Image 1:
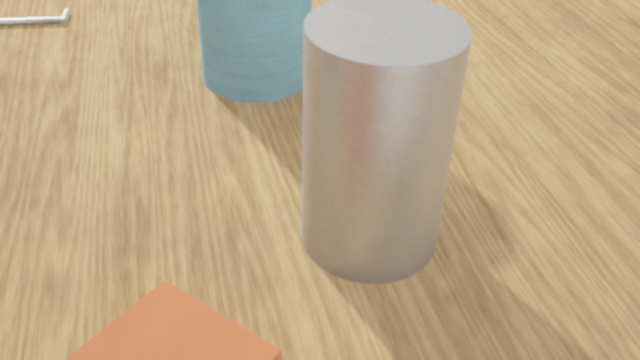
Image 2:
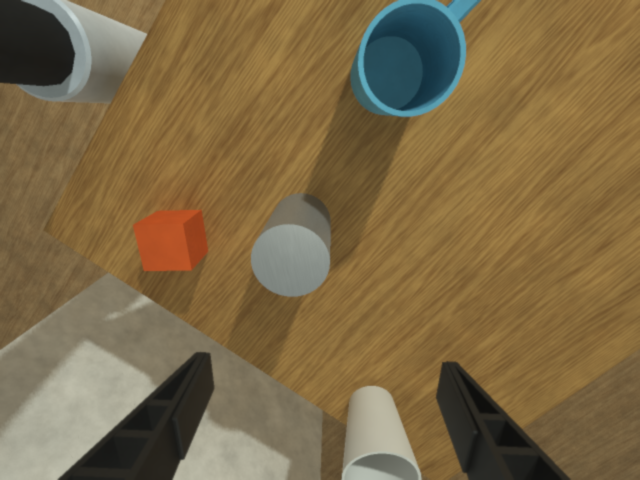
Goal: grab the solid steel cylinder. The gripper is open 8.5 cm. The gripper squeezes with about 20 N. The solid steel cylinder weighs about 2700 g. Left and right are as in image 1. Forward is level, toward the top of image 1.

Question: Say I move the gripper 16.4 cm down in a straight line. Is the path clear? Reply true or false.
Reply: false
